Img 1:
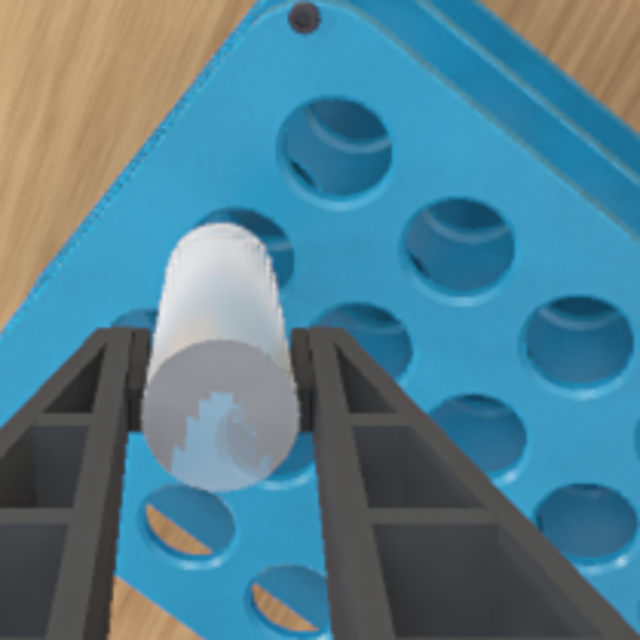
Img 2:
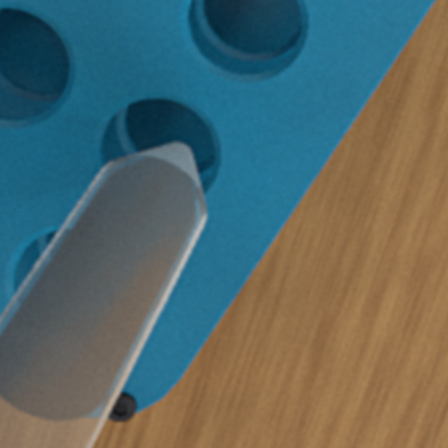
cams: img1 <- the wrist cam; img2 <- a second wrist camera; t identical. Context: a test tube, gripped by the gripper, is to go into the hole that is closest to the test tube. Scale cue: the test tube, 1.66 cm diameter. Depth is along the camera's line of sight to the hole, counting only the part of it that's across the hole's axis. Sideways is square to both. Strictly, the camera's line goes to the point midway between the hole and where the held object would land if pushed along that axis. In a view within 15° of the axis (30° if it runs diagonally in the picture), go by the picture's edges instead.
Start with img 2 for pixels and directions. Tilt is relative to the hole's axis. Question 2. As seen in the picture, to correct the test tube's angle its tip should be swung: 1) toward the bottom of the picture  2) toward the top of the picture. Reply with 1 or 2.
1

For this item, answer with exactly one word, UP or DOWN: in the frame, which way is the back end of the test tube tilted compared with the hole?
DOWN

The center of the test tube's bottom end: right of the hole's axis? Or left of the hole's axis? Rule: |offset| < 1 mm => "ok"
Right

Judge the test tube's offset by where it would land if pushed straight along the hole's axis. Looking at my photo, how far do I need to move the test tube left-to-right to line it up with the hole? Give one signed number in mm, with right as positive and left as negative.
-3.4 mm

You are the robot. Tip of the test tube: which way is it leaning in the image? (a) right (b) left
a

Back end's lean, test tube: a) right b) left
b
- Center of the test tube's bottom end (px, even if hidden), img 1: x=220, y=260
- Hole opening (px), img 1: x=241, y=260
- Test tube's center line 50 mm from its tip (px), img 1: x=220, y=324
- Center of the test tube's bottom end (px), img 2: x=179, y=154
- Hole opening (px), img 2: x=157, y=153
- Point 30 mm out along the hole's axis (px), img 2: x=127, y=200
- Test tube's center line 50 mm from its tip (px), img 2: x=59, y=356
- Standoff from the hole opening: 0.9 mm
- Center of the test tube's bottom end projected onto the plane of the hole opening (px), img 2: x=179, y=152
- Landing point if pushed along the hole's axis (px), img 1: x=221, y=258

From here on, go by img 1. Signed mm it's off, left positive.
3.2 mm
